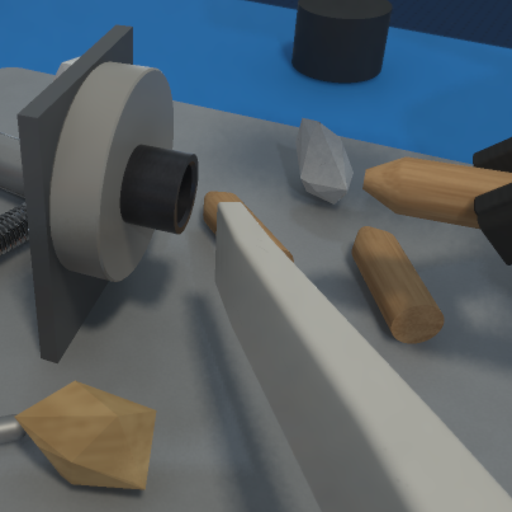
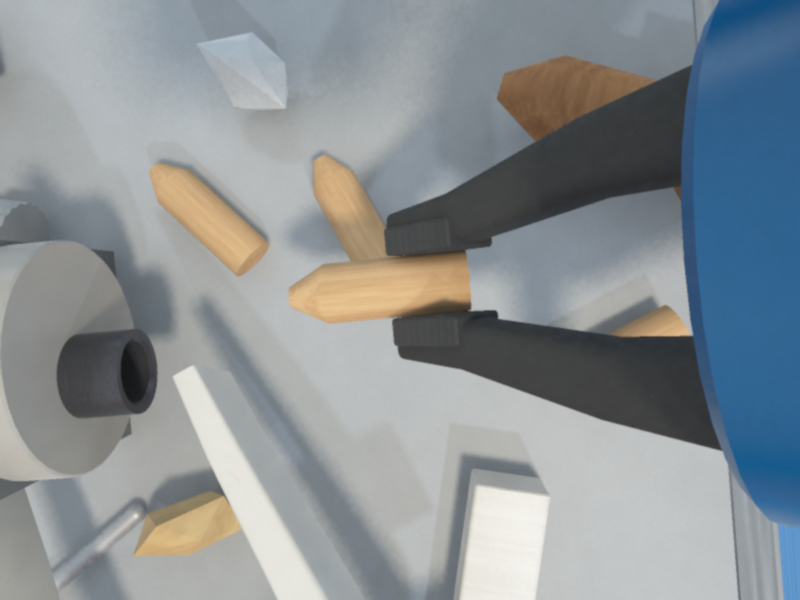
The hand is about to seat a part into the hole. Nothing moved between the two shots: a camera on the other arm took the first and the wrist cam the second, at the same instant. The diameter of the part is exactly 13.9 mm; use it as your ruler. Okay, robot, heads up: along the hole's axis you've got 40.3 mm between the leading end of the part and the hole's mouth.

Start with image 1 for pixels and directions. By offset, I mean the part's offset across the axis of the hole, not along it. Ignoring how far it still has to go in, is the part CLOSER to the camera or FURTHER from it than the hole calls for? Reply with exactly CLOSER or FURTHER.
FURTHER
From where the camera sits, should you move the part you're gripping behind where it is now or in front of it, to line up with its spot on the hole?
In front
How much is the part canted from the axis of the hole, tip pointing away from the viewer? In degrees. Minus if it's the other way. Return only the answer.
-0.2
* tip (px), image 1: (364, 179)
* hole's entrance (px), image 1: (186, 194)
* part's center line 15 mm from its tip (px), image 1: (431, 190)
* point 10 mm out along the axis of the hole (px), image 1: (225, 202)
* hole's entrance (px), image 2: (138, 371)
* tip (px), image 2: (291, 297)
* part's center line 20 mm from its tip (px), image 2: (376, 289)
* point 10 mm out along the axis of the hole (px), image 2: (178, 367)
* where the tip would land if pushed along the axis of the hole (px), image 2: (122, 312)
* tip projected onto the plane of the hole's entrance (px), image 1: (203, 150)
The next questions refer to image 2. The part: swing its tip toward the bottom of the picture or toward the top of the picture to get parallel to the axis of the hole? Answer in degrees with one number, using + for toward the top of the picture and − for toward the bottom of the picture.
0.5
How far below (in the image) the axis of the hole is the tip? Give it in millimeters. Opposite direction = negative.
-14.4
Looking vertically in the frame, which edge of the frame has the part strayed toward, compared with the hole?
The top edge
